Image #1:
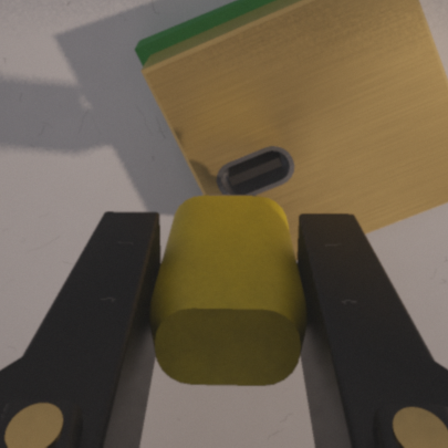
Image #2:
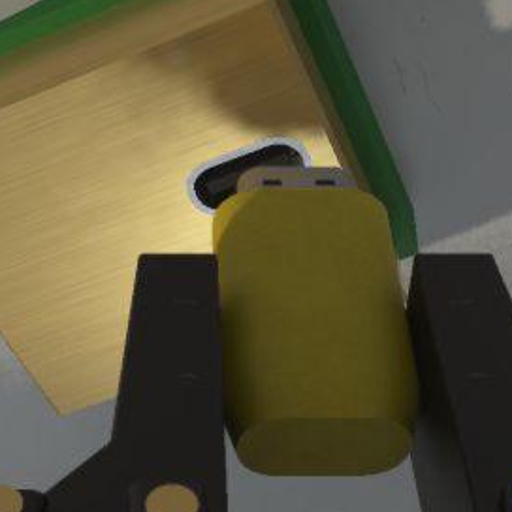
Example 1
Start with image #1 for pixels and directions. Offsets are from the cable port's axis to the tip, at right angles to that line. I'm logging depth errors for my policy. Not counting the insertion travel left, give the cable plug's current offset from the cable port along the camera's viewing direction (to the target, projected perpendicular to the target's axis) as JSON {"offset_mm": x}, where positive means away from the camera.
{"offset_mm": 4.0}
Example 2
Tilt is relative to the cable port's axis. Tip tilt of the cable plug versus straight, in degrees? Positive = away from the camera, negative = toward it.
+7°
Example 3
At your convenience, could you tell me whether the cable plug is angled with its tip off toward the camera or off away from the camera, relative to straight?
Away
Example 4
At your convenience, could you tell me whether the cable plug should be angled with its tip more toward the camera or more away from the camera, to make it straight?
Toward
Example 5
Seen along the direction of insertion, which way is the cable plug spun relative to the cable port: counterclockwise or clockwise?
It's spun clockwise.
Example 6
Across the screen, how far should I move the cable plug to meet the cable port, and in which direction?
5.7 mm to the right
